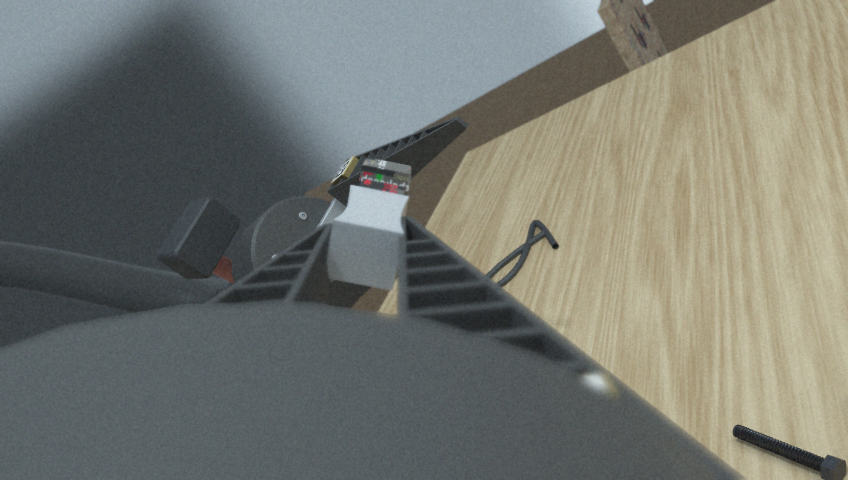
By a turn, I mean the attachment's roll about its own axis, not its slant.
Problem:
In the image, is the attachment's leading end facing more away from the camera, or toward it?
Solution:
away
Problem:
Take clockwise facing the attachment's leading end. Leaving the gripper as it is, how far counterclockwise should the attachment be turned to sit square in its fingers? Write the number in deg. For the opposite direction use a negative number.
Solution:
-16
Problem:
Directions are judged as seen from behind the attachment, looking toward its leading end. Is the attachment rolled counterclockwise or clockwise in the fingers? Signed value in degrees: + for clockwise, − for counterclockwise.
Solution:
16
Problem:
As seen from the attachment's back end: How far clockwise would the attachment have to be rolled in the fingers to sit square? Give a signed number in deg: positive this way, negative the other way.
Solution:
-16
